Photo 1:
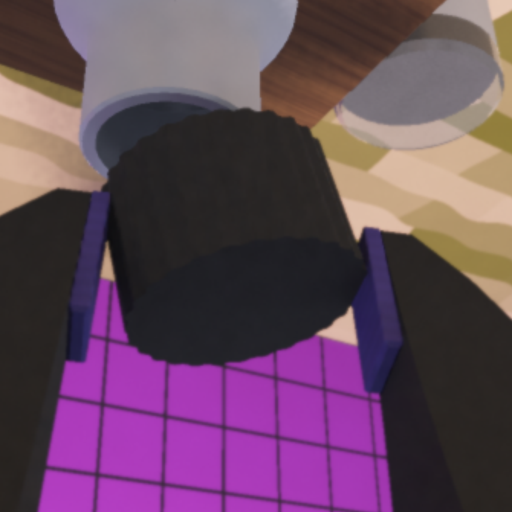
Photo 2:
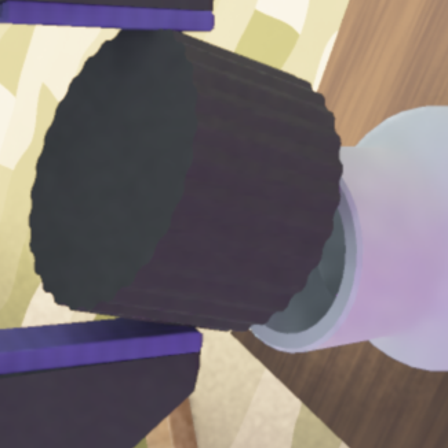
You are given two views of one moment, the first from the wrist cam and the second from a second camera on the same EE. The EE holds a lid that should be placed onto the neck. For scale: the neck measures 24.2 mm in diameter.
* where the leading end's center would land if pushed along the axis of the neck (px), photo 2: (287, 197)
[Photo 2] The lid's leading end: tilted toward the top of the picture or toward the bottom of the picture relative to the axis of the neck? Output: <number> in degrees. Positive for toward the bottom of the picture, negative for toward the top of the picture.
13
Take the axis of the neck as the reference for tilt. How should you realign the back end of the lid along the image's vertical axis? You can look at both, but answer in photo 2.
Tilt it down
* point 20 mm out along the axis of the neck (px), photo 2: (139, 259)
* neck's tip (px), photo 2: (285, 247)
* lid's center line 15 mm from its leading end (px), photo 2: (137, 169)
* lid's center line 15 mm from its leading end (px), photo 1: (241, 282)
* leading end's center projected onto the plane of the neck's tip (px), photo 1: (215, 152)
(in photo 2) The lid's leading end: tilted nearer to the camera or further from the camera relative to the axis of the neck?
nearer
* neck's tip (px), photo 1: (170, 149)
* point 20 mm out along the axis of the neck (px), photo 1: (165, 282)
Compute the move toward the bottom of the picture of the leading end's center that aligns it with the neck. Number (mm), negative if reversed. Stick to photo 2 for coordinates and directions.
5.9
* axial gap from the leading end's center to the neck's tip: 5.5 mm
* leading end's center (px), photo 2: (251, 198)
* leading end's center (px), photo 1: (214, 186)
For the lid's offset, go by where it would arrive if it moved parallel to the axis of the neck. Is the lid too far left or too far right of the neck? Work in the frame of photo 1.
right
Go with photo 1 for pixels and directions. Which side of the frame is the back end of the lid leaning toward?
Right
